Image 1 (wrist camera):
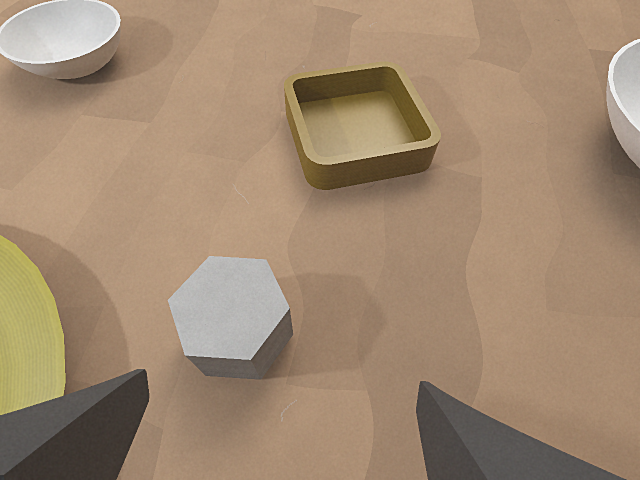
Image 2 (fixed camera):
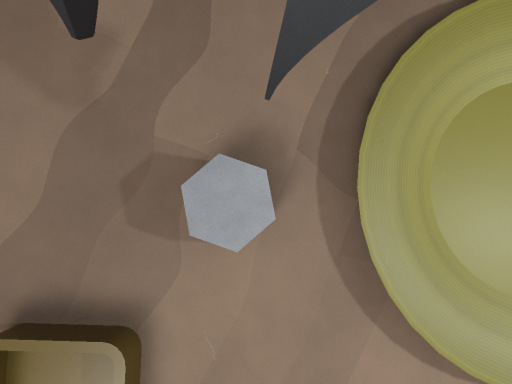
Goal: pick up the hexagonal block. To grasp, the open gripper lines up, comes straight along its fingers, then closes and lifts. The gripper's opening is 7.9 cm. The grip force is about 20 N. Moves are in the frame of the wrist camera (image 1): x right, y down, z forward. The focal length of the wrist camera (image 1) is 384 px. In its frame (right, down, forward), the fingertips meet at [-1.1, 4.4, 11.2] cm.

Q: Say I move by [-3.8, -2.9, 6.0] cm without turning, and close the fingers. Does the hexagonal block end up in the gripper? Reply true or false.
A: false

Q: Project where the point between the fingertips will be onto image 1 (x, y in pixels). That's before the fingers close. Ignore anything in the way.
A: [210, 273]

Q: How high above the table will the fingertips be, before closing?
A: 5.4 cm
